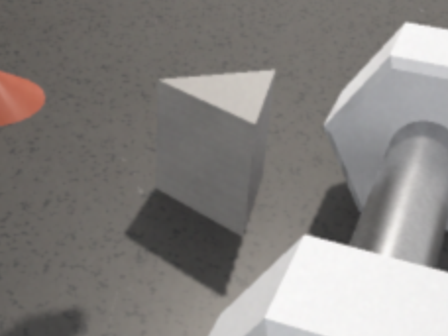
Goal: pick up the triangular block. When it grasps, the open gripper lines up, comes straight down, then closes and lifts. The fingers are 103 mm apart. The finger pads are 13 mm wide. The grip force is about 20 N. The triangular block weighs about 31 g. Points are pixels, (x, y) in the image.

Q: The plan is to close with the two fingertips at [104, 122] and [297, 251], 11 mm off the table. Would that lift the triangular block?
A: Yes
